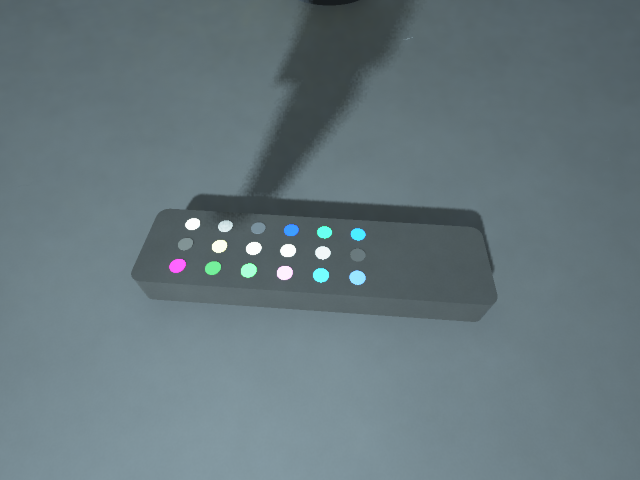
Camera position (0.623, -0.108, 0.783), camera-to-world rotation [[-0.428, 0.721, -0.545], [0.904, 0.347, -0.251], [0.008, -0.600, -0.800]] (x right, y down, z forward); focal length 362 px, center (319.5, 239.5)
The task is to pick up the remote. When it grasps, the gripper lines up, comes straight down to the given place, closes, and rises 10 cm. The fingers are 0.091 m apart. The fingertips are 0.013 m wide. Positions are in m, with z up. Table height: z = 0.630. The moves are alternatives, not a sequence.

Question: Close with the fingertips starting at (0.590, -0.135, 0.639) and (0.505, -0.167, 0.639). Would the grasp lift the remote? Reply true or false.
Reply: true

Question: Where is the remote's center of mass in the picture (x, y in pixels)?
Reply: (314, 262)

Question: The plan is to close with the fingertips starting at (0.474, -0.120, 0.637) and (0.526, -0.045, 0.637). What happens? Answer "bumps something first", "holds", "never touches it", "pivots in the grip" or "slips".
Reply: slips

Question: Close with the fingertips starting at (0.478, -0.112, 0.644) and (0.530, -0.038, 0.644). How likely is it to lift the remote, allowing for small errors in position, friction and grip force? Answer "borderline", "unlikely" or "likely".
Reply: unlikely

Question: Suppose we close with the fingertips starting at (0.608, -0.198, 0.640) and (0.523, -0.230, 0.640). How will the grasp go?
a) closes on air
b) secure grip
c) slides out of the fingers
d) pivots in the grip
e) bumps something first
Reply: b

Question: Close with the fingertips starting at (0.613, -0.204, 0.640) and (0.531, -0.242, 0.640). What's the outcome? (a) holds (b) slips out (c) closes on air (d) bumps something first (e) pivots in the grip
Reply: a

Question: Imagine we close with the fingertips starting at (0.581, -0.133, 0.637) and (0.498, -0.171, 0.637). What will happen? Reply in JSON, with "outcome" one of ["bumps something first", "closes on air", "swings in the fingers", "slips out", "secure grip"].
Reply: {"outcome": "secure grip"}

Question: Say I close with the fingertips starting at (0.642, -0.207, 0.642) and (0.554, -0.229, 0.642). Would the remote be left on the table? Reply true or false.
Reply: true

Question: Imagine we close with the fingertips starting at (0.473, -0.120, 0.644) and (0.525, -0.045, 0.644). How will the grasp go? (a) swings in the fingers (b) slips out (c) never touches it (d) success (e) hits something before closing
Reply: b

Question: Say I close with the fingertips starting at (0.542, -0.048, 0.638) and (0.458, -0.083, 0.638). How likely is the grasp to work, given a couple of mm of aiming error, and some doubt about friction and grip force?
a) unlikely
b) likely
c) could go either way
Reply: a

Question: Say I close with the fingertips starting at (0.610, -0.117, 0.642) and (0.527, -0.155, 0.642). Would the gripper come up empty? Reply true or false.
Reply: true

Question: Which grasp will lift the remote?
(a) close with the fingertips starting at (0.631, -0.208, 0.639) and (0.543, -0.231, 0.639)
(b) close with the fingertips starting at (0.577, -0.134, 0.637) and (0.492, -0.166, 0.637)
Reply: (b)
